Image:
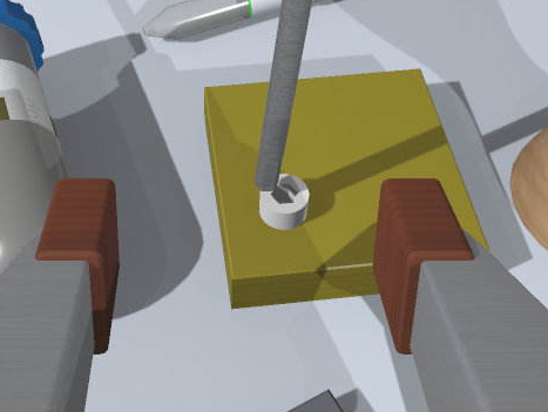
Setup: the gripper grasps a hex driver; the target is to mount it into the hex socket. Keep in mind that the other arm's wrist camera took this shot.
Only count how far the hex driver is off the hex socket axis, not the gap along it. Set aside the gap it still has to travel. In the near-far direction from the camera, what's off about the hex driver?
It's too near the camera.

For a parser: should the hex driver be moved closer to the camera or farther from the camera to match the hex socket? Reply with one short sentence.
It should be moved farther from the camera.

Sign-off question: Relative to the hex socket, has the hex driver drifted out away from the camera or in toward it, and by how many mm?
In toward the camera, 1.2 mm

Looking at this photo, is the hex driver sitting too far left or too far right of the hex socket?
It's sitting too far left.

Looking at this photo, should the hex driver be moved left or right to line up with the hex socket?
It should be moved right.

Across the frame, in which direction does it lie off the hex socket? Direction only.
left

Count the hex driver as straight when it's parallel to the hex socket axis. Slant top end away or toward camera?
toward

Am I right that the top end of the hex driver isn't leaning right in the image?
No
